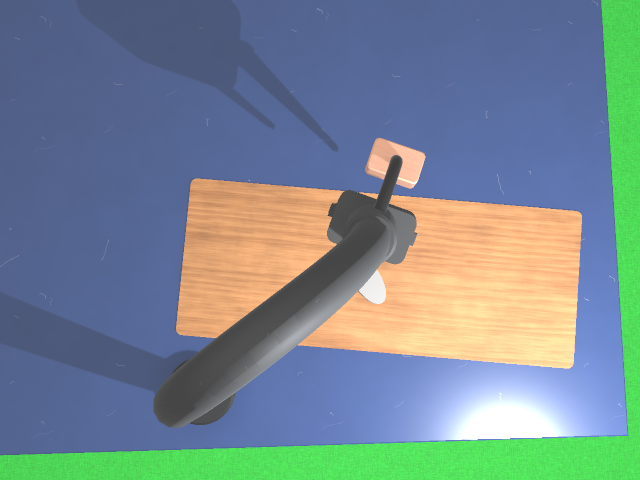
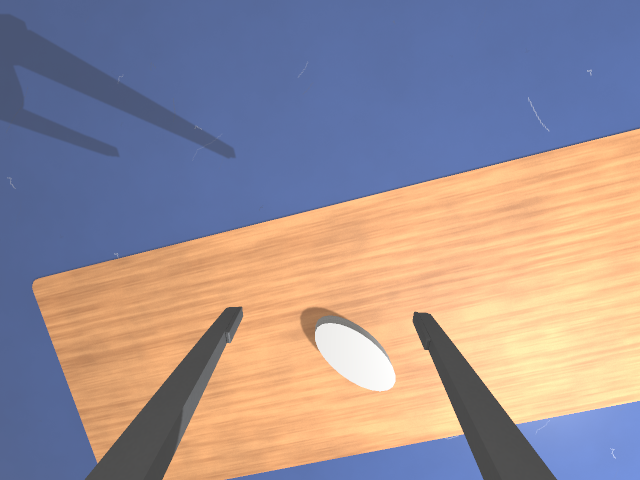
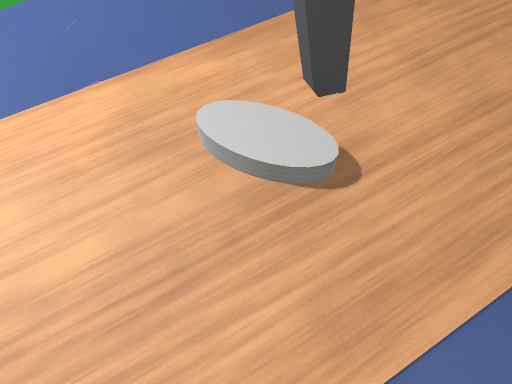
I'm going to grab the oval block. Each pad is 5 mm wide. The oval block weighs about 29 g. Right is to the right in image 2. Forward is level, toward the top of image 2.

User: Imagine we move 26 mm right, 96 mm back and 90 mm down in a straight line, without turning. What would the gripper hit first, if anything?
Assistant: Nothing
